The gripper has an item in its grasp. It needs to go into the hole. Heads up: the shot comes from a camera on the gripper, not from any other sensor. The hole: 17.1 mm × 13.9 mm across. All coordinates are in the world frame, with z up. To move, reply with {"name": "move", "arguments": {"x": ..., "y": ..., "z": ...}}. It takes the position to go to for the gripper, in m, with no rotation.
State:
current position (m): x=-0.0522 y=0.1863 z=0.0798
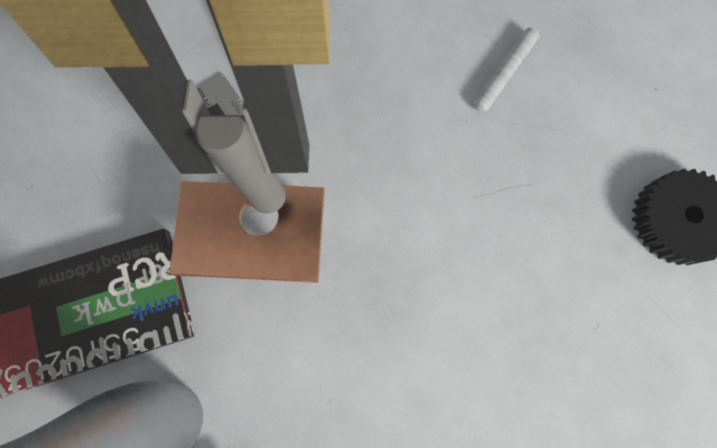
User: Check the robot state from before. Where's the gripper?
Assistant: x=-0.0522 y=0.1863 z=0.0798
